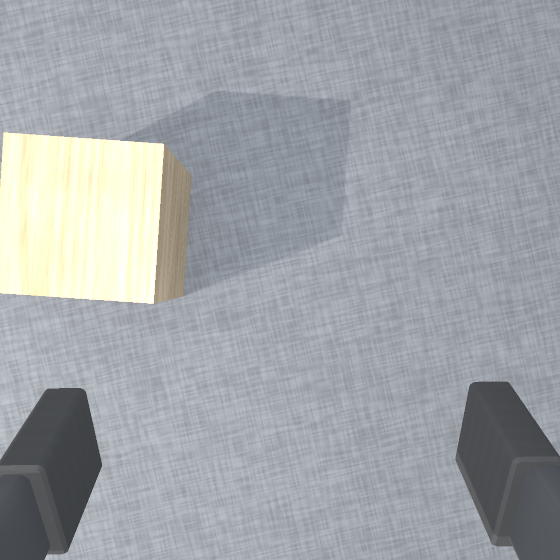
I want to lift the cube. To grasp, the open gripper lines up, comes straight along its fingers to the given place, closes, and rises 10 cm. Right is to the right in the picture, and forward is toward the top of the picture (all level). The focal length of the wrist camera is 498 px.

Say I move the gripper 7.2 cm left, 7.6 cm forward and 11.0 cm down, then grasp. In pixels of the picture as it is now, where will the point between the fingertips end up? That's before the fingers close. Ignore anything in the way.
[97, 152]

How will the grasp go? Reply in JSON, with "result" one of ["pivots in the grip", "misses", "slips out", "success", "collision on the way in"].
{"result": "success"}
